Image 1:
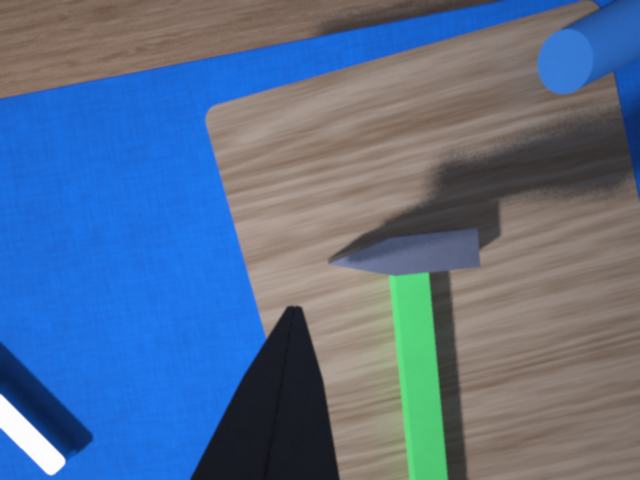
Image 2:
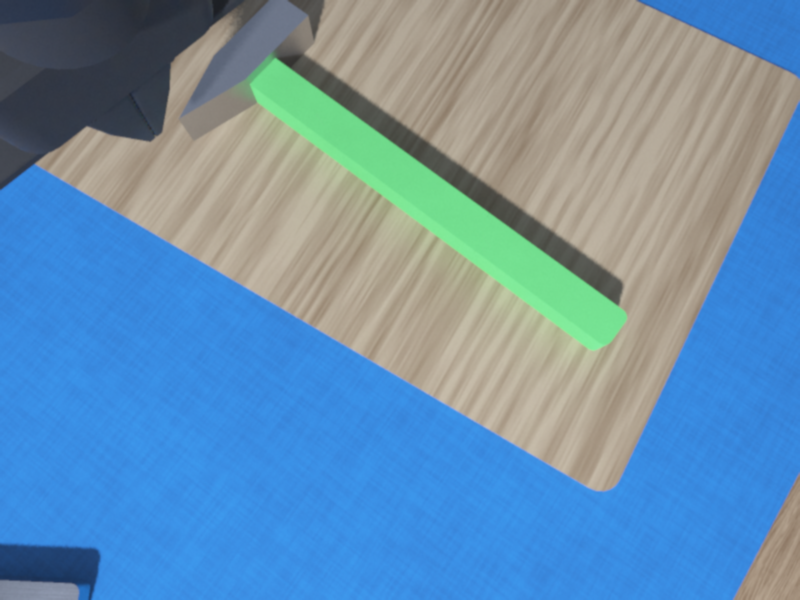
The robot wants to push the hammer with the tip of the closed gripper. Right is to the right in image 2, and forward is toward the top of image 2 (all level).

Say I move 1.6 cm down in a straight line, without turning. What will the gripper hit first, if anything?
Nothing
